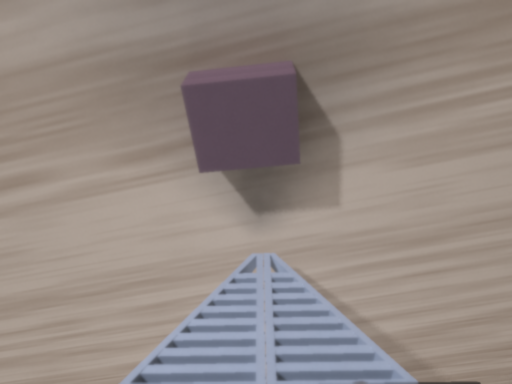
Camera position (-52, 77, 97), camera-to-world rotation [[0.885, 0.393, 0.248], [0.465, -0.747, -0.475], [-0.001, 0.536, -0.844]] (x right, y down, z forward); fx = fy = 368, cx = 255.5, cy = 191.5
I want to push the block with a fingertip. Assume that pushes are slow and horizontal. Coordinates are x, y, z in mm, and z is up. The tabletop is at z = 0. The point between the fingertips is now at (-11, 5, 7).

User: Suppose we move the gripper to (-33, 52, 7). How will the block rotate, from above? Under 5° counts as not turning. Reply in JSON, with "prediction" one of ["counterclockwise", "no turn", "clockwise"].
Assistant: {"prediction": "counterclockwise"}

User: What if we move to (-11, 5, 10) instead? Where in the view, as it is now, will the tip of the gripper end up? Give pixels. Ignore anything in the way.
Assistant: (263, 264)

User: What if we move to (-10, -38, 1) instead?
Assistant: (214, 319)

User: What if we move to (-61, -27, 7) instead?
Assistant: (88, 269)

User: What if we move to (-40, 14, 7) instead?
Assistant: (193, 205)
